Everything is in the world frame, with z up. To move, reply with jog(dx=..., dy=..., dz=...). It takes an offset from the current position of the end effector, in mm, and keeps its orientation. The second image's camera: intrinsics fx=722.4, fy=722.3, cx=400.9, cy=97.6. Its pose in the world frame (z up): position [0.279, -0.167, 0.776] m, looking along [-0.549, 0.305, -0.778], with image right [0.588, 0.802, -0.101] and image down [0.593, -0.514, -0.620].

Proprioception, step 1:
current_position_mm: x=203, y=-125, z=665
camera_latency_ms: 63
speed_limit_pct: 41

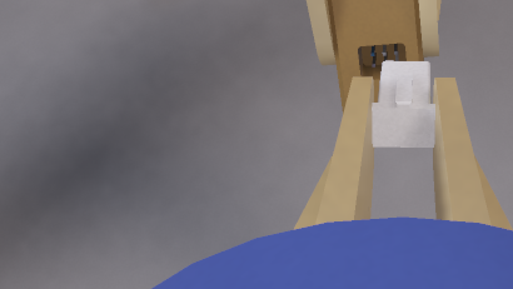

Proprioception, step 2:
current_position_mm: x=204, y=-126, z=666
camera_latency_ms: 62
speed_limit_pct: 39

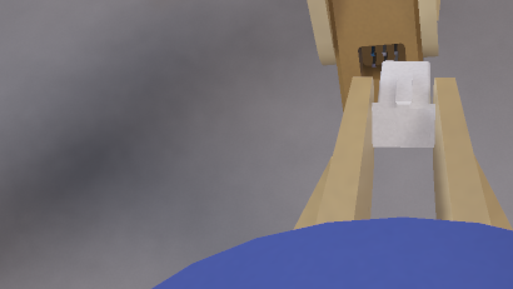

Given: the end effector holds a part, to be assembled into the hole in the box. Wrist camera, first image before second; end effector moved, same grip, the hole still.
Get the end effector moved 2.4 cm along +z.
jog(dx=0, dy=0, dz=24)
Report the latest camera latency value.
62 ms
